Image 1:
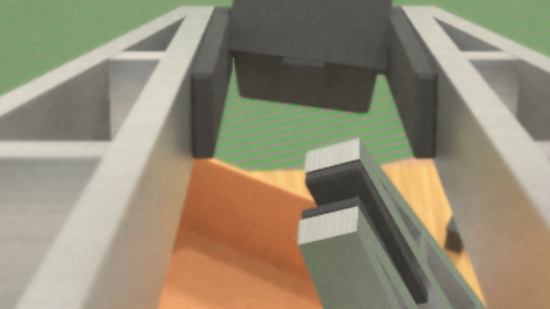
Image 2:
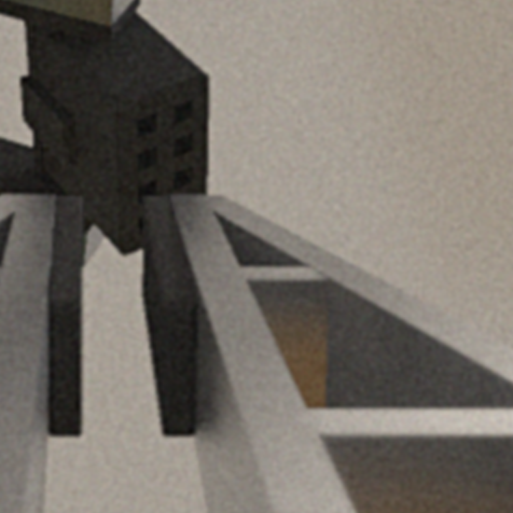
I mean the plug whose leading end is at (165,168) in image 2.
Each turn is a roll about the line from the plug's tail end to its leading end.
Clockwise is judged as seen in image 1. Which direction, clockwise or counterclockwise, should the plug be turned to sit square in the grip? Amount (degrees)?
Counterclockwise, 8°
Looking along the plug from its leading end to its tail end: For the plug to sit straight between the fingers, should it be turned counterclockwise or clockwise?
Clockwise
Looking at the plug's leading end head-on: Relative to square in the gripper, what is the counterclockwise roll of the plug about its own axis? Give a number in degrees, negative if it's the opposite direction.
+8
